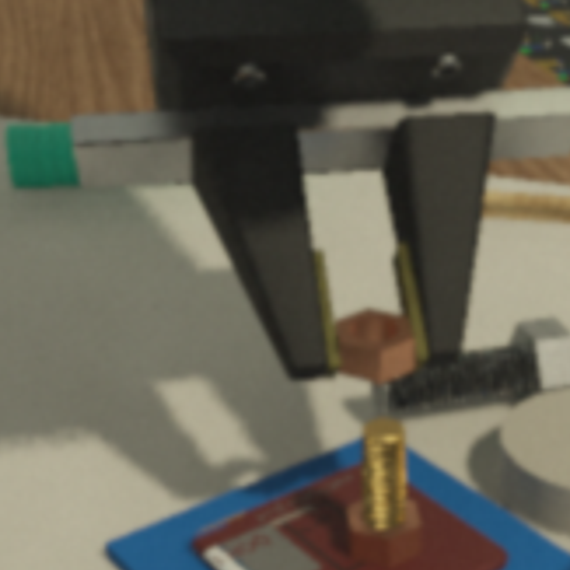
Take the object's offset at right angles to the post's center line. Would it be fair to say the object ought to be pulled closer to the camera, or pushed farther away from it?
pulled
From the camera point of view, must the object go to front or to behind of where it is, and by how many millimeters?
To front, 4.0 mm
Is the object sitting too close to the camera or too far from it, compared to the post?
Too far
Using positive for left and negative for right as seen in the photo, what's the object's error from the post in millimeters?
+1.7 mm
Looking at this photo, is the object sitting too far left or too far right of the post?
It's sitting too far left.
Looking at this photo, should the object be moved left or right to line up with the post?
It should be moved right.
